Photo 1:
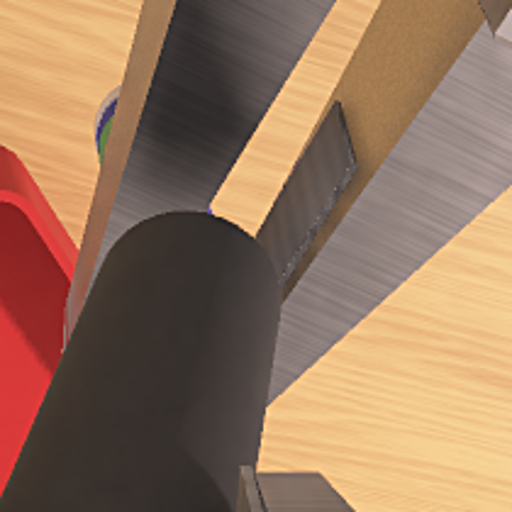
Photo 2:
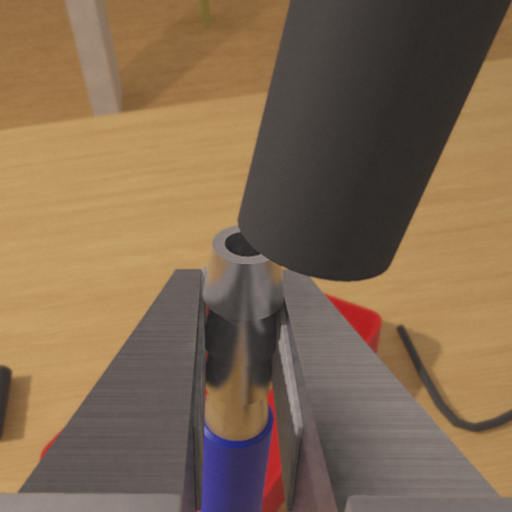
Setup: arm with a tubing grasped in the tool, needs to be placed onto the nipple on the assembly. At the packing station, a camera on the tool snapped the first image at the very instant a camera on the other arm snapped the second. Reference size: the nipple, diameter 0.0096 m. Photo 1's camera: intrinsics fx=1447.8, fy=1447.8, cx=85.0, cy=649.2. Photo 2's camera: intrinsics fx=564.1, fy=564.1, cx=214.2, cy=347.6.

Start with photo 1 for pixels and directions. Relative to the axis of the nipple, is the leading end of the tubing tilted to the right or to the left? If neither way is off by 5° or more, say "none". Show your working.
Leading end at (187,301)
30 mm back along its center line: (131,497)
If it were straight, that would be at (231,500)
The difference has a component of 97.3 px to the left
At about 16.86 px/mm, that's 97.3 / 16.86 = 5.8 mm
Its tail end leans asin(5.8 / 30) = 11° that way, so its leading end points to the right
Final answer: right
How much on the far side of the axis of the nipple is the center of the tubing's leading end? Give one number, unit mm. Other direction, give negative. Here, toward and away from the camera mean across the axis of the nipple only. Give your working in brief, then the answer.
Photo 1: leading end at (187,301), nipple at (192,385)
Photo 2: leading end at (313,238), nipple at (246,243)
Let g be the gap along the axis, d the offset away from photo 1's camera, and s the offset to the right in photo 1
s ≈ 1.0 mm
In photo 1 it looks -6.2 mm out along the axis: 0.44 g + 0.9 d - 0.01 s = -6.2
In photo 2 it looks 0.8 mm out along the axis: 0.83 g + 0.42 d - 0.38 s = 0.8
Solving: g = 6.5 mm, d = -10.1 mm
Final answer: -10.1
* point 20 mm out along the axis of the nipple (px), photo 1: (216,506)
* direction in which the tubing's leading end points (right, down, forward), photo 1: [0.17, -0.58, 0.80]
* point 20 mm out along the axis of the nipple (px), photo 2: (258,44)
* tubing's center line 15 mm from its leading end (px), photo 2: (375,59)
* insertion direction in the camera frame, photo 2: [-0.01, 0.71, 0.71]
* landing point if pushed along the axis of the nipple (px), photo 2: (304,295)
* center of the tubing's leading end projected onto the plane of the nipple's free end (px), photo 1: (180,269)
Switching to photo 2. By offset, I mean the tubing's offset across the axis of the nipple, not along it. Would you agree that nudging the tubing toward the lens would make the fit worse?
Yes
